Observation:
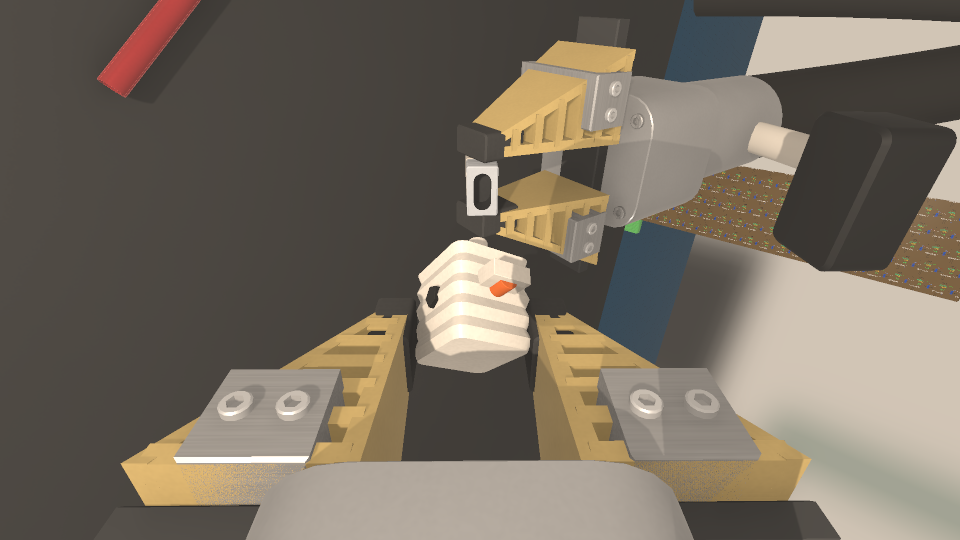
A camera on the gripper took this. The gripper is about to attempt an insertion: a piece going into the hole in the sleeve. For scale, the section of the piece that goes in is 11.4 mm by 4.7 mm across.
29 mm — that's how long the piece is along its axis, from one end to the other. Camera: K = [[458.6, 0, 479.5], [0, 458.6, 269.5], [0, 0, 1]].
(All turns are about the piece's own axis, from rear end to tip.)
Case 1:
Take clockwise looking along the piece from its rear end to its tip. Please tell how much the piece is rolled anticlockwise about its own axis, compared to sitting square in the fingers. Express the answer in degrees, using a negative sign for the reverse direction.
-30.6
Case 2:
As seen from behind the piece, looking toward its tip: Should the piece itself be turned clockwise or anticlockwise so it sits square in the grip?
anticlockwise
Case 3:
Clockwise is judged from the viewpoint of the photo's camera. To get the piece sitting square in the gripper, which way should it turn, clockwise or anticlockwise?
anticlockwise
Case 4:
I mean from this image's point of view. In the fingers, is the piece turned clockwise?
yes
